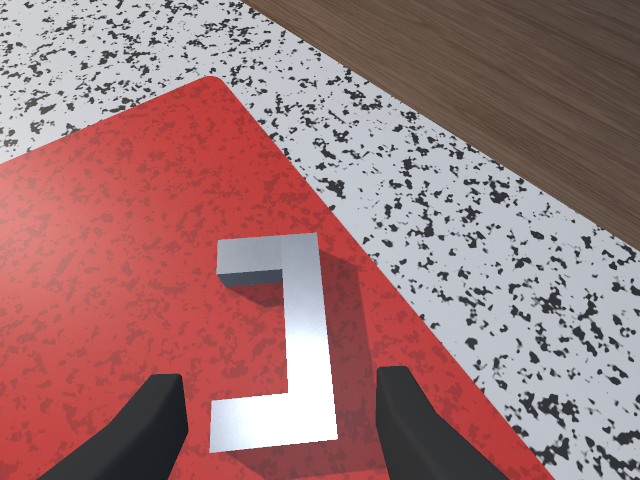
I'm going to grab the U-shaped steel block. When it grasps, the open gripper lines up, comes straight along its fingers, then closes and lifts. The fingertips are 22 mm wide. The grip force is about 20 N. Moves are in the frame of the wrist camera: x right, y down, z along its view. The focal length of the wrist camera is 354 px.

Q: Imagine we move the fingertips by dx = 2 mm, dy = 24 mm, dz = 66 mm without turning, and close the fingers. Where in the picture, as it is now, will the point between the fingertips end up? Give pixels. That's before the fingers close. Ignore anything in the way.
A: (299, 389)

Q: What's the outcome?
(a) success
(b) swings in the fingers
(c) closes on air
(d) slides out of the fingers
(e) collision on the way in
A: e

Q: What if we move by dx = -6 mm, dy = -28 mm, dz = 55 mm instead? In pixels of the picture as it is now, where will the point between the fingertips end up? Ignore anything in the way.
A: (281, 286)

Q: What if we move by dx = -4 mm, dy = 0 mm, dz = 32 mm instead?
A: (280, 364)

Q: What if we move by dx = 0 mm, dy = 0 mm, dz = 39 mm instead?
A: (291, 357)

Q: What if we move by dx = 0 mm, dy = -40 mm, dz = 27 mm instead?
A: (289, 265)
